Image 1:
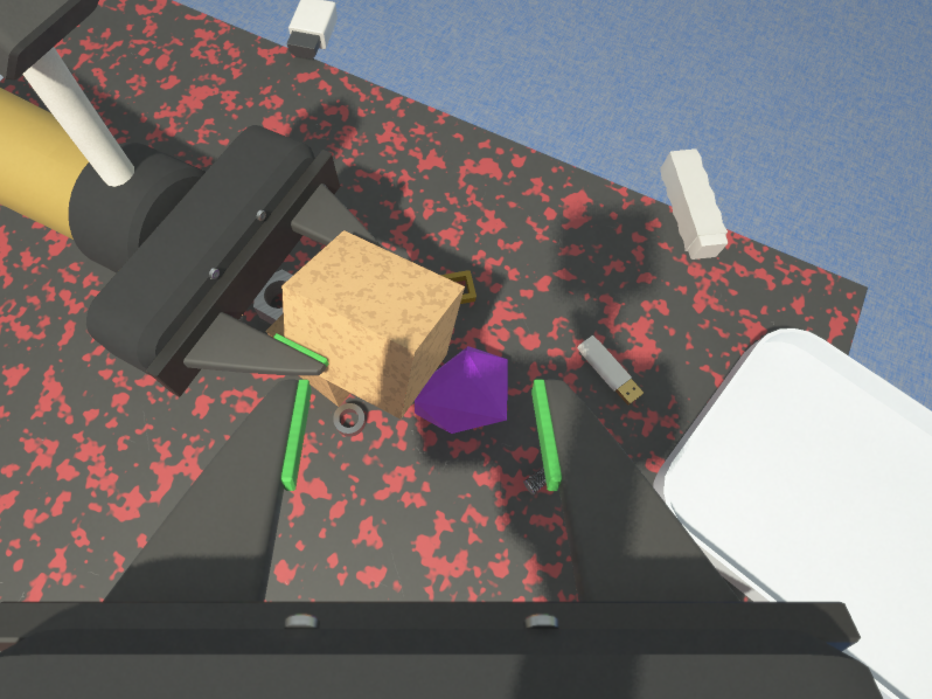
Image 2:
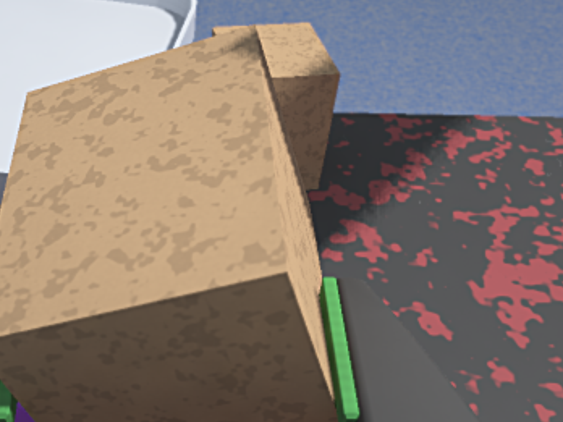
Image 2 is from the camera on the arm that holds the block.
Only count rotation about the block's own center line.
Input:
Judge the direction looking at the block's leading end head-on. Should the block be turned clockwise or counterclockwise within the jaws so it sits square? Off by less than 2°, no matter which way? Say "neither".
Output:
Counterclockwise

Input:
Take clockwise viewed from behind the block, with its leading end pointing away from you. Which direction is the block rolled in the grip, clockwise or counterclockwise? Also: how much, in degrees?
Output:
Counterclockwise, 19°

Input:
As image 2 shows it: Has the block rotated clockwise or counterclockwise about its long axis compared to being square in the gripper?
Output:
Counterclockwise

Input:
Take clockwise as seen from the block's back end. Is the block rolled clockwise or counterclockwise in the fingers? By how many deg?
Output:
Counterclockwise, 19°
